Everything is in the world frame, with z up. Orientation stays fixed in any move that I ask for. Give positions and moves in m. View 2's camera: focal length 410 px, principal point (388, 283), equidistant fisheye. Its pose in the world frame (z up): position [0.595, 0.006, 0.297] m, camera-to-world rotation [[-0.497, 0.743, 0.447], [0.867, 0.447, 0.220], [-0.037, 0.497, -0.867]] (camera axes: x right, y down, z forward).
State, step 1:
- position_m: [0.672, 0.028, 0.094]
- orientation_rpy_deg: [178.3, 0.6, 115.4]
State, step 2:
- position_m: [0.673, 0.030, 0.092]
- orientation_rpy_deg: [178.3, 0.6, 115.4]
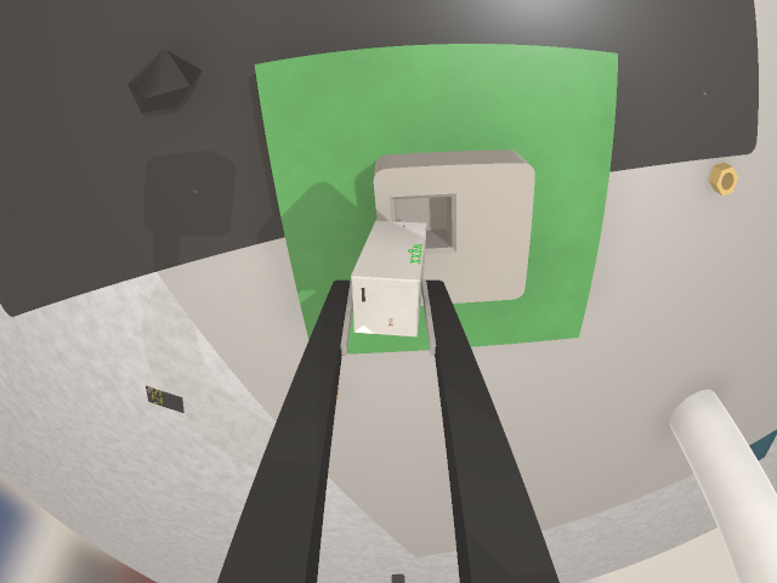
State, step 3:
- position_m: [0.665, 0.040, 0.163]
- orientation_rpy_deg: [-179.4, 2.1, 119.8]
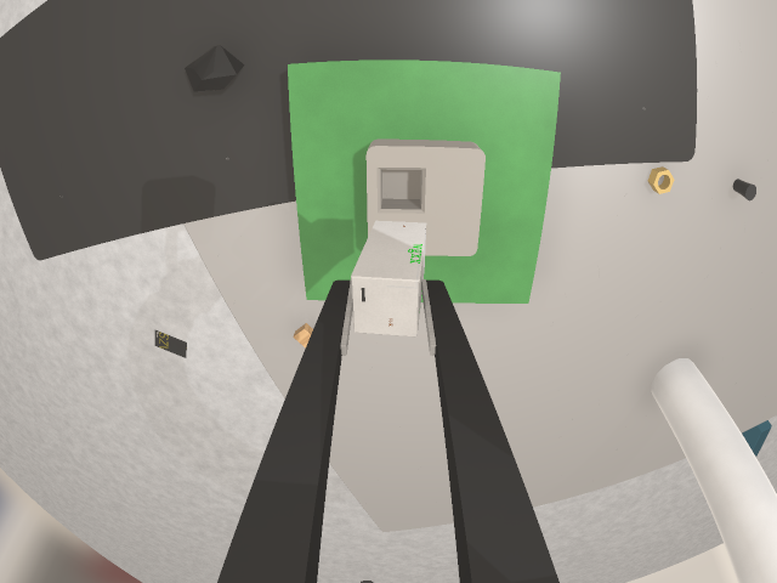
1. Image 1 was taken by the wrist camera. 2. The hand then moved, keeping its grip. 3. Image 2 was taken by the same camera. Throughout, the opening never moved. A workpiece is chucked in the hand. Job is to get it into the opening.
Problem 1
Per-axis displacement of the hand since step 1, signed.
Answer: [-0.007, 0.012, 0.069]
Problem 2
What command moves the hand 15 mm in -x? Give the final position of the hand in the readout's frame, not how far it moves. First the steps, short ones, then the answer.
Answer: Now at [0.665, 0.040, 0.163]
Move by [-0.015, 0.000, 0.000]
x: 0.665 - 0.015 = 0.650
y: 0.040 + 0.000 = 0.040
z: 0.163 + 0.000 = 0.163
Answer: [0.650, 0.040, 0.163]
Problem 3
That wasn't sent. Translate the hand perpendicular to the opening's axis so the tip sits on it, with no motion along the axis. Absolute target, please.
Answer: [0.662, 0.038, 0.163]
